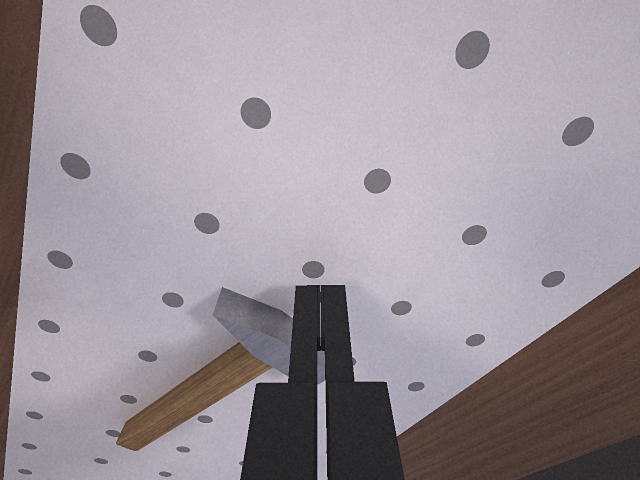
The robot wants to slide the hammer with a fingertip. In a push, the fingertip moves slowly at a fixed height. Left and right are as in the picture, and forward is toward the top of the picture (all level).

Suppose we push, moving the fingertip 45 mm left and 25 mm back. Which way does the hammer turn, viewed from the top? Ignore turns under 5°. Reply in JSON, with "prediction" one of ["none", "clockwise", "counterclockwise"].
{"prediction": "counterclockwise"}

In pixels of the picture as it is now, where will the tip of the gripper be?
(237, 326)

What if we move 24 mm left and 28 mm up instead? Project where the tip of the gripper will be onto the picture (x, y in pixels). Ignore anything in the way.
(265, 338)

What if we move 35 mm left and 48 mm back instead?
(260, 352)

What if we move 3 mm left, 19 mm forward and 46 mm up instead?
(312, 341)

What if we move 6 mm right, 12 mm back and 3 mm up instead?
(331, 313)

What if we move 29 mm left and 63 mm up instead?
(238, 418)

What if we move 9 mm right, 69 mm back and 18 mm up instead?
(336, 401)
